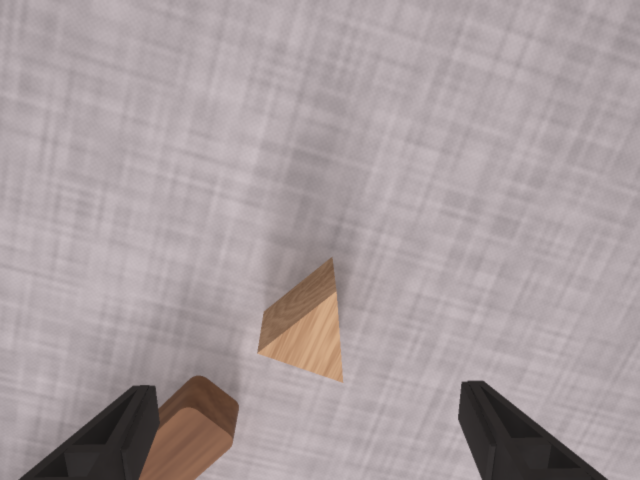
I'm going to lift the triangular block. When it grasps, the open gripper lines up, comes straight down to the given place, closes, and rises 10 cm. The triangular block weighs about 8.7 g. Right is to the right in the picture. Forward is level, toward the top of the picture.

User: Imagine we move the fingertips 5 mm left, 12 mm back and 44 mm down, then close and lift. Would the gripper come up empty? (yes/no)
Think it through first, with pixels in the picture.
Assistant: Open fingertips: (180, 350) and (405, 347)
Their height above the table: 36 mm
Way in: clear.
Between the pads: nothing. They close 6 mm short of it.
Answer: yes

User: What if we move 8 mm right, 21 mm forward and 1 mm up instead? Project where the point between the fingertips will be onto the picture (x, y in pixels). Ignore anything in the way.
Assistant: (343, 326)

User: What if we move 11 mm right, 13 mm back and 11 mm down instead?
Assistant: (352, 415)

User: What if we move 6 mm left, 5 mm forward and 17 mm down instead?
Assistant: (285, 346)

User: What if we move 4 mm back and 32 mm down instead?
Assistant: (310, 346)
